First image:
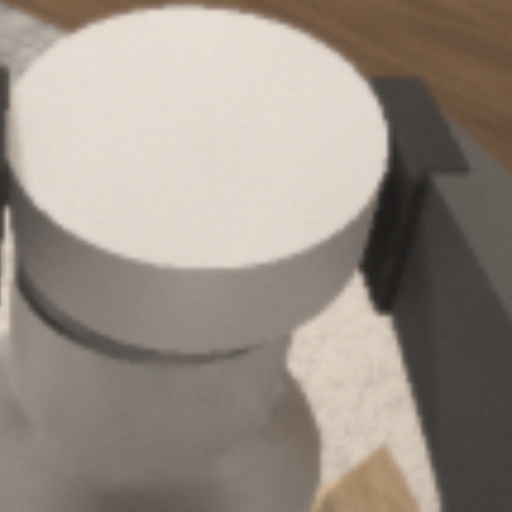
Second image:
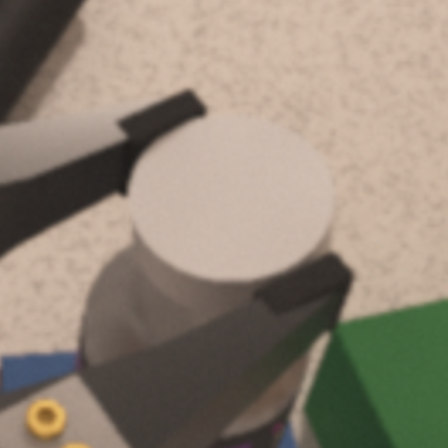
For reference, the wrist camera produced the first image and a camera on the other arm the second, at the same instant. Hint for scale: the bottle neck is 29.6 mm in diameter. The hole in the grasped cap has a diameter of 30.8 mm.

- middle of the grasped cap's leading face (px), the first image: (189, 210)
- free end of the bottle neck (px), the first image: (160, 258)
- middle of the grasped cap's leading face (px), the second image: (231, 232)
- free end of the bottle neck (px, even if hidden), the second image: (218, 243)
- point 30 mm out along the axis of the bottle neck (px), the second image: (246, 139)
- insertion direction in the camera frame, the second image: [-0.01, 0.65, 0.76]
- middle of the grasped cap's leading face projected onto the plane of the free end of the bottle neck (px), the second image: (226, 252)
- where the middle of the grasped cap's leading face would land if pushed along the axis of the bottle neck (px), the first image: (181, 258)

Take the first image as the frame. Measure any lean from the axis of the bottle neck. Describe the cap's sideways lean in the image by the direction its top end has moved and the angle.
Left, 2°

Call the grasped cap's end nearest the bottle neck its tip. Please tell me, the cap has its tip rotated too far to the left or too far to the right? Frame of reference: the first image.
Too far to the right.

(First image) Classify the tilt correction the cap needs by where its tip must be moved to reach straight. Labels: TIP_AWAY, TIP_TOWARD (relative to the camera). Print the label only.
TIP_TOWARD

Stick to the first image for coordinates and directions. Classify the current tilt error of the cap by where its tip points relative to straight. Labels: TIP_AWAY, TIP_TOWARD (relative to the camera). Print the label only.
TIP_AWAY

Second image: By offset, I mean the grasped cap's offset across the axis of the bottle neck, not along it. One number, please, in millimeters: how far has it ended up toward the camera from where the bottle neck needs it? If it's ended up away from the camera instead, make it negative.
+1 mm

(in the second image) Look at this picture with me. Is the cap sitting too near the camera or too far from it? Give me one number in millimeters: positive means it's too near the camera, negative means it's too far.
+1 mm
